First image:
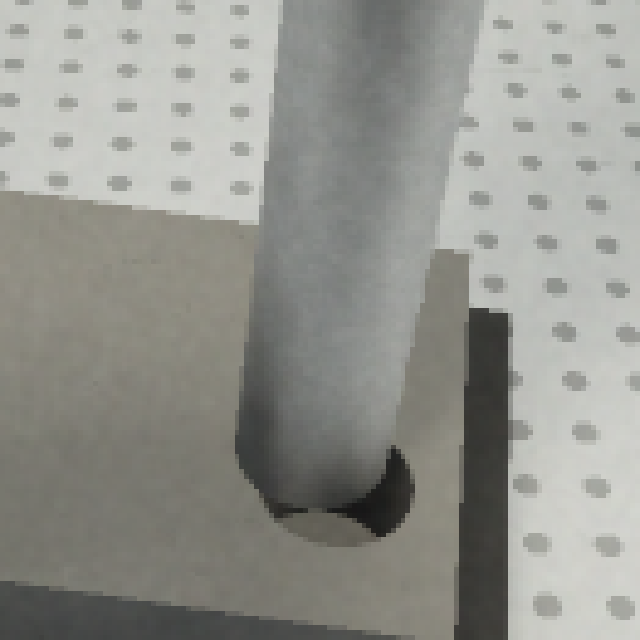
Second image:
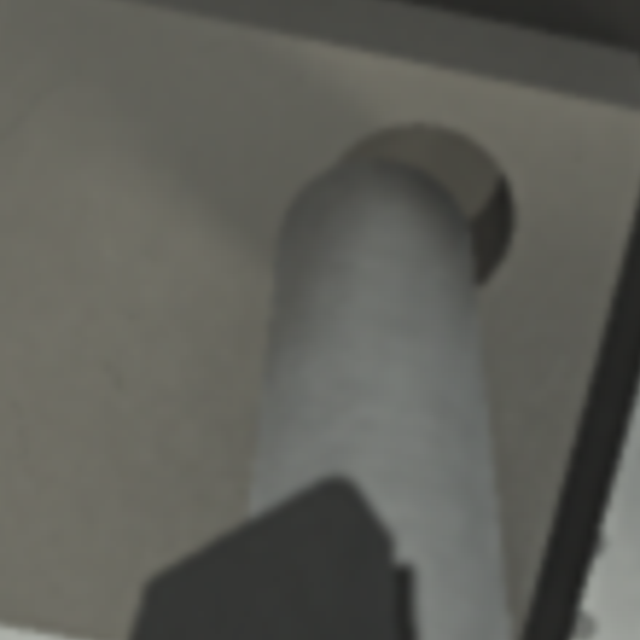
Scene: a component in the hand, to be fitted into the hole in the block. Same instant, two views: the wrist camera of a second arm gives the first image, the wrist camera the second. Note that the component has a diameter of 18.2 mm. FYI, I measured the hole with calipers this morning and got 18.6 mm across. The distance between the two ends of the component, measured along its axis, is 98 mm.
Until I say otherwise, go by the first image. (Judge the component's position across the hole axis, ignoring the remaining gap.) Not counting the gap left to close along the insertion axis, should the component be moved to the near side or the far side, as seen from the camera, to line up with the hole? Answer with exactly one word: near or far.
near
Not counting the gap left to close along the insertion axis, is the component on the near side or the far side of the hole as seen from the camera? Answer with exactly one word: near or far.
far
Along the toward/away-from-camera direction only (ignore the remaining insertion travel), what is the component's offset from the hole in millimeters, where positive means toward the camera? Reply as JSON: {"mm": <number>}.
{"mm": -3.1}
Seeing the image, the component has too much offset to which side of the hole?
The left
